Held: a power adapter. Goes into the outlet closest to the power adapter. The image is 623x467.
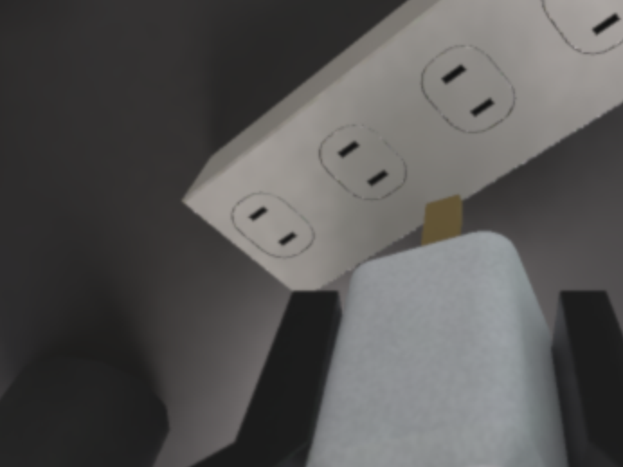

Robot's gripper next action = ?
Turn the power adapter 18 degrees counterclockwise, as seen from its tail end. Shift the power adapter 1.0 mm right and 4.8 mm away from the camera. Then guide it straight in.
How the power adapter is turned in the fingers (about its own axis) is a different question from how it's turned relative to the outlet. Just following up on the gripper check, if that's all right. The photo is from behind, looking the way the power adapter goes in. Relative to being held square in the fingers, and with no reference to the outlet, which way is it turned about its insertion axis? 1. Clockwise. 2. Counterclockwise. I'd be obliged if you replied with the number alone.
2
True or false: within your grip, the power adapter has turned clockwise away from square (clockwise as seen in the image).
False
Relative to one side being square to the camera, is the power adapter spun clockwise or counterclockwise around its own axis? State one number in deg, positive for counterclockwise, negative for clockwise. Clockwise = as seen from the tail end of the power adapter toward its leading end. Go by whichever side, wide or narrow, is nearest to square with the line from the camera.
22
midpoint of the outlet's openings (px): [468, 91]
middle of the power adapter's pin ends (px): [456, 227]
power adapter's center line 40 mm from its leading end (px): [449, 422]
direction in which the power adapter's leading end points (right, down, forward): [0.03, -0.52, 0.85]
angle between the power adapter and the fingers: 4 degrees
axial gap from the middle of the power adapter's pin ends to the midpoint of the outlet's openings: 64.7 mm
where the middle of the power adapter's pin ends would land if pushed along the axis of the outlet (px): [465, 74]
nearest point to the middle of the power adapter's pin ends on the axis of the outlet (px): [460, 248]
